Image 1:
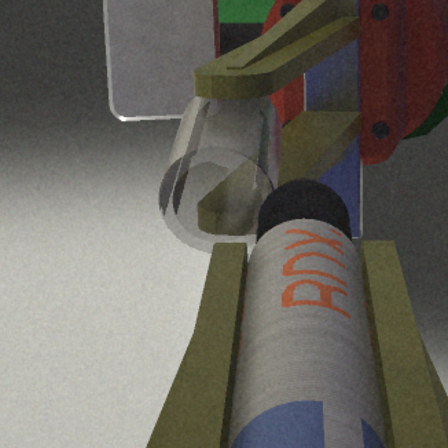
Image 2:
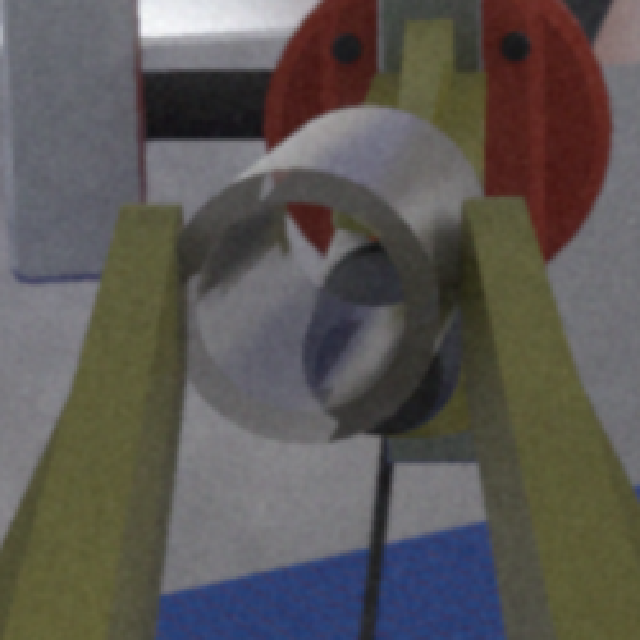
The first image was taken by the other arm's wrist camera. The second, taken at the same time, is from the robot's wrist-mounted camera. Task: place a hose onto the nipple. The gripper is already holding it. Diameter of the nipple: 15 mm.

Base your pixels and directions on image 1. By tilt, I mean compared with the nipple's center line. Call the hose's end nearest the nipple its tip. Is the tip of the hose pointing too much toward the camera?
No
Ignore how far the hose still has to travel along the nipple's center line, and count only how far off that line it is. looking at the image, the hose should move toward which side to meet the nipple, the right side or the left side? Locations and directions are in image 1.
the right side
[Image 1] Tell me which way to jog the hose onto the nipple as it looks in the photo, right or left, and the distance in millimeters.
Right, 14.7 millimeters
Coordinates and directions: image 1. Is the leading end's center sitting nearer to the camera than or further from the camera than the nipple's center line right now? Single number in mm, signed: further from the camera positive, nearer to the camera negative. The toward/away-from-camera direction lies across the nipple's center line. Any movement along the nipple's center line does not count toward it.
1.7
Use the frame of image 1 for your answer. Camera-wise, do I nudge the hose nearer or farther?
nearer
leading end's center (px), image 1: x=217, y=202
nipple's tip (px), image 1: x=303, y=211
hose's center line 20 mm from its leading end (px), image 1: x=226, y=156
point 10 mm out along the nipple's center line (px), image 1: x=303, y=192
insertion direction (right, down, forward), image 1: [0.00, 0.23, -0.97]
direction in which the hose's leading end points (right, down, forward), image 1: [-0.02, 0.34, -0.94]
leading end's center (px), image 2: x=372, y=220
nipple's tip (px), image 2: x=378, y=373
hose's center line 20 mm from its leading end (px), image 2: x=330, y=269
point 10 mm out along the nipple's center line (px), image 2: x=372, y=401
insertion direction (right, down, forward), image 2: [0.08, -0.06, 0.99]
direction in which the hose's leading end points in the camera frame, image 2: [0.19, -0.09, 0.98]
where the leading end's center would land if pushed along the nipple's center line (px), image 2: x=375, y=210
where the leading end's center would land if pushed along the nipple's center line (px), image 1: x=214, y=212
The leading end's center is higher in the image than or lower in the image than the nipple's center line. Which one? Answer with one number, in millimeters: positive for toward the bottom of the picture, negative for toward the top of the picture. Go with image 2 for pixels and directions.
-14.8
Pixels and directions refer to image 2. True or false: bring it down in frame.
True
